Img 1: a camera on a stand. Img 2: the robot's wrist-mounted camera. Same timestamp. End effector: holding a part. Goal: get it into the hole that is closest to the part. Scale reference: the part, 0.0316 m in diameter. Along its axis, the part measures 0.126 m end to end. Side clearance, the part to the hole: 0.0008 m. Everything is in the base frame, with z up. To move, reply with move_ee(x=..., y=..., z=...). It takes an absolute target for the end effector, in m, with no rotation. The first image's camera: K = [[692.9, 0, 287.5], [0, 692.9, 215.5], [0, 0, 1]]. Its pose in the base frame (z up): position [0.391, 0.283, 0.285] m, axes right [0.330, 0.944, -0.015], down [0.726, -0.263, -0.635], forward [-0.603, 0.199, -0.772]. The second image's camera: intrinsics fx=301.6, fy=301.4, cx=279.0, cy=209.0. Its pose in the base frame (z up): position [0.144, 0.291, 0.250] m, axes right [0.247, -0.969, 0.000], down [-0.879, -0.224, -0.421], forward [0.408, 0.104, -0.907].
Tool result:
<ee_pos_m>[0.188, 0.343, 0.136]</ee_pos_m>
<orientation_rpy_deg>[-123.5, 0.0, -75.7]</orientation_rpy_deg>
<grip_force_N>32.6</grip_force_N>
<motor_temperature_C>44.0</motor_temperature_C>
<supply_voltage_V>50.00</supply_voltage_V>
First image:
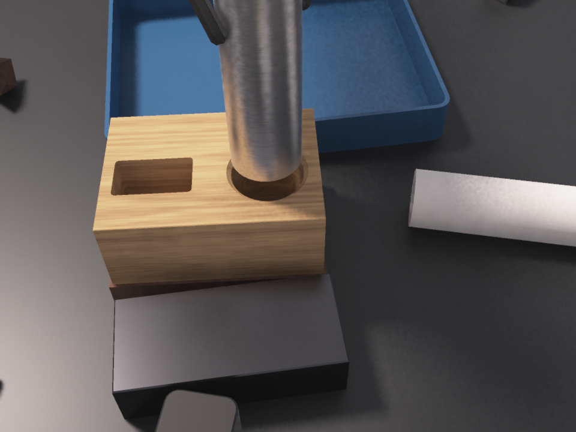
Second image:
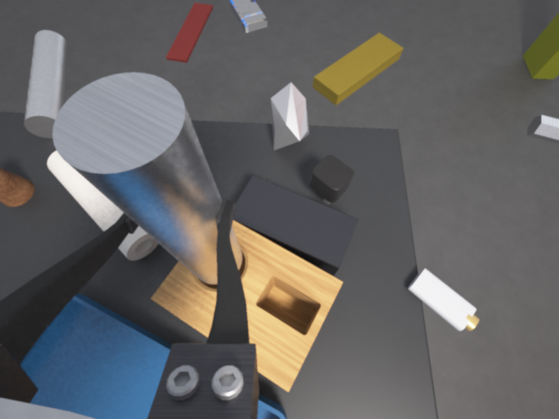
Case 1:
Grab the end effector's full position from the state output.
[0.188, 0.343, 0.136]
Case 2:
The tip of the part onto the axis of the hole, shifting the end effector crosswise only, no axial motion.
move_ee(x=0.188, y=0.343, z=0.136)
